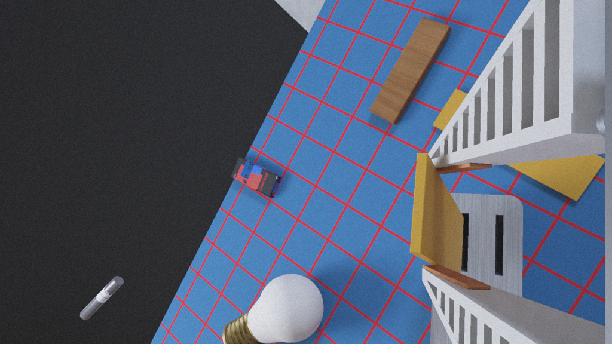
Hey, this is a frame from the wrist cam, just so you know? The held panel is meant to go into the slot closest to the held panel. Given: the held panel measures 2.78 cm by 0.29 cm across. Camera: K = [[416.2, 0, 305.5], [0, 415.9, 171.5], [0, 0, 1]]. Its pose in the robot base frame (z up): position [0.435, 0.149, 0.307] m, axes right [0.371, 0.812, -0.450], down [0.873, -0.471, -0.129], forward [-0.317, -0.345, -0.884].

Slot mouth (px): (464, 242)
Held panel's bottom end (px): (459, 246)
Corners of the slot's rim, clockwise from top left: (461, 212), (468, 213), (467, 272), (460, 271)
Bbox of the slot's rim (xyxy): [460, 212, 468, 272]
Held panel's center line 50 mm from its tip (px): (443, 228)
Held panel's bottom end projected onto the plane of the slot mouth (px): (462, 246)
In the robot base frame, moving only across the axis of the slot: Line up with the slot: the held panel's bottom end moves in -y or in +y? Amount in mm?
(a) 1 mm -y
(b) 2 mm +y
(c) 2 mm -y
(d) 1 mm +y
b
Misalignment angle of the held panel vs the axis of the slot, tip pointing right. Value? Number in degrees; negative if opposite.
-1
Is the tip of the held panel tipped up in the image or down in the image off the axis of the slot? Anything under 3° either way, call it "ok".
Down
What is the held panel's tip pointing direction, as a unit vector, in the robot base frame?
[0.14, -0.08, -0.99]
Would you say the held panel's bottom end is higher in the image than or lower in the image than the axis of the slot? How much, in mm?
Lower, 2 mm
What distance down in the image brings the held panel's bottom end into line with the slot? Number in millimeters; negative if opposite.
-2
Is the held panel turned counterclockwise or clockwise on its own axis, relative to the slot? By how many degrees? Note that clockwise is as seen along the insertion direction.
0°
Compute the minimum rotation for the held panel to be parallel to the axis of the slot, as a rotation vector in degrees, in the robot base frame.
[5, 8, 0]
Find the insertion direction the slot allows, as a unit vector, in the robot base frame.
[0.00, 0.00, -1.00]
